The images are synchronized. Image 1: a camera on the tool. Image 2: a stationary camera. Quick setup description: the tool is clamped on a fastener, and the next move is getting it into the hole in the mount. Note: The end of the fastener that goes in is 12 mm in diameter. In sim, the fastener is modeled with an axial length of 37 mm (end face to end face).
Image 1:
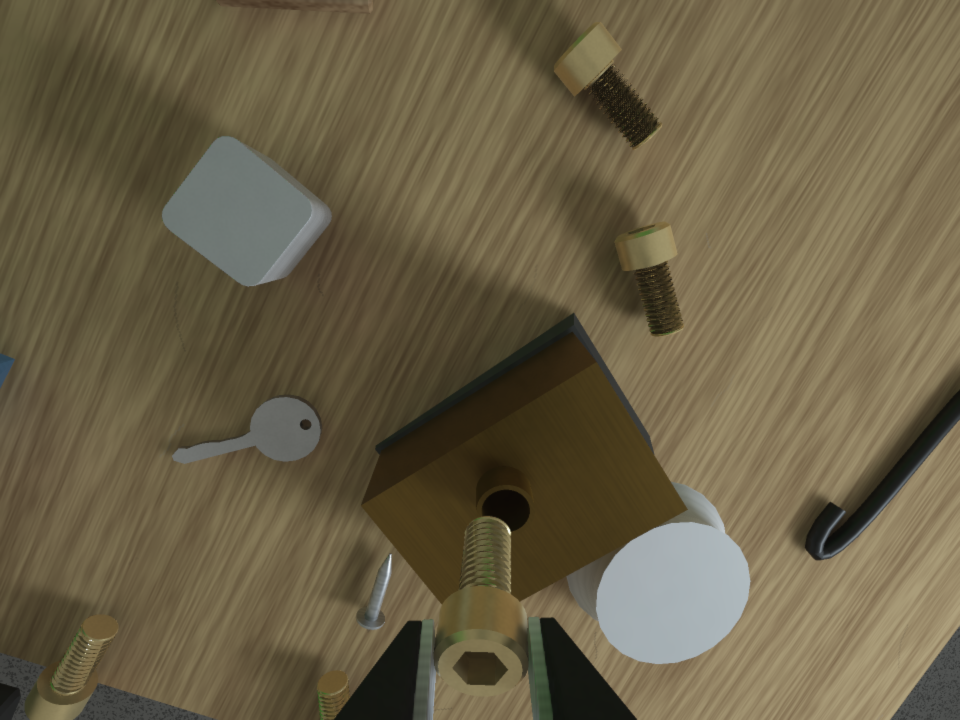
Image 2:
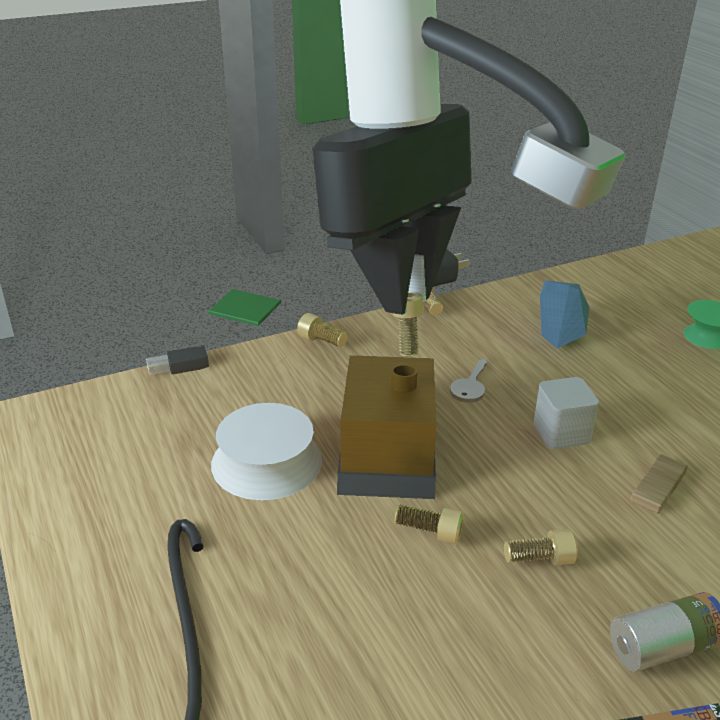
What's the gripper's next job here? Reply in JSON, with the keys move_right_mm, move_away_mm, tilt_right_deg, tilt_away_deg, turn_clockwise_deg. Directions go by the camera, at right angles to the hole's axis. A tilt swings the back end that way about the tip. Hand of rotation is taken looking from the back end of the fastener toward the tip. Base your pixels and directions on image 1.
{"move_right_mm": 5.1, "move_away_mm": 0.2, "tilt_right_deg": 5, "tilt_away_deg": -7, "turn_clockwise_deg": 0}
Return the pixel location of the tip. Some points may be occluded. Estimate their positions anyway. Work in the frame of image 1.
(488, 533)
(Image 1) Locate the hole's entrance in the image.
(505, 511)
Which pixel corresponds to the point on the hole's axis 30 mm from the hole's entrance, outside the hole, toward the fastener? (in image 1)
(514, 587)
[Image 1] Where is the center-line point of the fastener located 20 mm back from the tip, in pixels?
(484, 597)
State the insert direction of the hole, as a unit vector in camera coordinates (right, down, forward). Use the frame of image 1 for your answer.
[-0.01, -0.28, 0.96]
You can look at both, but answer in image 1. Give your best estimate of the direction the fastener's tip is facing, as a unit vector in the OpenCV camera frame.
[0.06, -0.40, 0.91]
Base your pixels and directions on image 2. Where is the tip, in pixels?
(409, 353)
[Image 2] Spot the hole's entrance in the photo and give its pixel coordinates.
(404, 370)
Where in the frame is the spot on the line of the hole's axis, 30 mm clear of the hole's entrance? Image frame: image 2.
(406, 326)
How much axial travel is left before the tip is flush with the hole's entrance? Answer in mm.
9.7 mm
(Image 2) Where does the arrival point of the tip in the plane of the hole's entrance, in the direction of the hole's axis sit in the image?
(408, 367)
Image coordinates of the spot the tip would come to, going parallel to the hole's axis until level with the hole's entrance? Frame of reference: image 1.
(487, 511)
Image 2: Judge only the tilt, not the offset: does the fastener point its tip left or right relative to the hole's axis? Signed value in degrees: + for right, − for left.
4
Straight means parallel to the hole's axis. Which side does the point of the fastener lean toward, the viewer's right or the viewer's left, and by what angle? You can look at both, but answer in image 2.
The viewer's right, 4°
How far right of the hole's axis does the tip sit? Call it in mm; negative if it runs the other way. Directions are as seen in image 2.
2.6
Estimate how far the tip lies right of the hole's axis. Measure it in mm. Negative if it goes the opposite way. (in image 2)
2.6
